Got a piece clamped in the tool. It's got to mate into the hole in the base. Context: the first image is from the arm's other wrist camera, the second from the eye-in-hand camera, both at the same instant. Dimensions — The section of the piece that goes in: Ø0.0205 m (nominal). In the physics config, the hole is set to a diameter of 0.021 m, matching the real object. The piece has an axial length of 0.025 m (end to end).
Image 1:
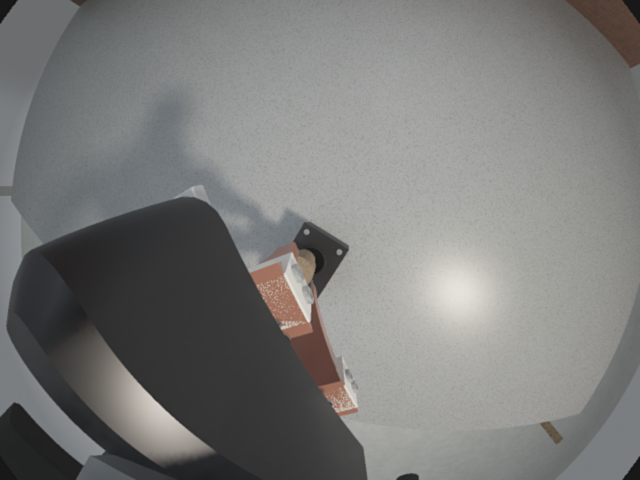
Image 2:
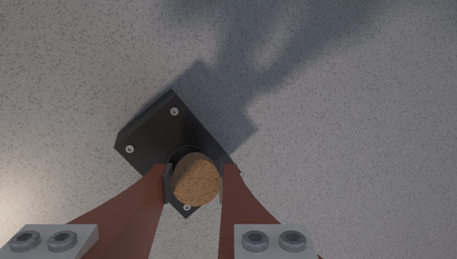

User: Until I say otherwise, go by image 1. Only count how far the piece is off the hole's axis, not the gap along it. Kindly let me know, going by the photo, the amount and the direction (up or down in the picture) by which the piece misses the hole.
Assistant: Up, 2.2 mm
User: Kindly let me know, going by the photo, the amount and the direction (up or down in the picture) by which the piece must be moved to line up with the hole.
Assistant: Down, 2.2 mm
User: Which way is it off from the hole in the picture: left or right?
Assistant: Left
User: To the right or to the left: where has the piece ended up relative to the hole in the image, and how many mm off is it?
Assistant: To the left, 3.4 mm
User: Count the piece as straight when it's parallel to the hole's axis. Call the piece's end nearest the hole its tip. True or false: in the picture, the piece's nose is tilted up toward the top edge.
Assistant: True
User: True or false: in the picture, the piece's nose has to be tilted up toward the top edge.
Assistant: False
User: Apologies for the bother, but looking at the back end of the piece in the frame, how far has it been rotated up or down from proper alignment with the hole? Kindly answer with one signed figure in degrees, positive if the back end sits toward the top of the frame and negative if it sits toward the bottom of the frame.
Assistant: -9°
